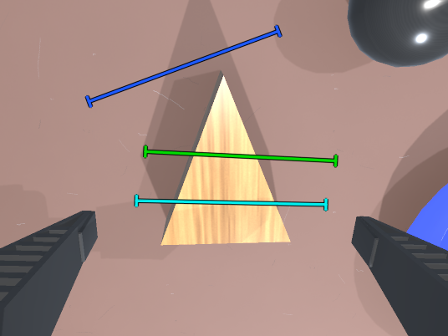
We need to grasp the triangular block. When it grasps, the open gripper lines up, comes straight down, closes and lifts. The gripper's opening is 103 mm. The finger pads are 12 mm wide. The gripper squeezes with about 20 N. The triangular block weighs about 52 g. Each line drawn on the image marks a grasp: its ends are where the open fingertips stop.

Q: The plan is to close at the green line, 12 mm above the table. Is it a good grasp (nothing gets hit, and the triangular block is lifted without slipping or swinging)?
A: Yes.
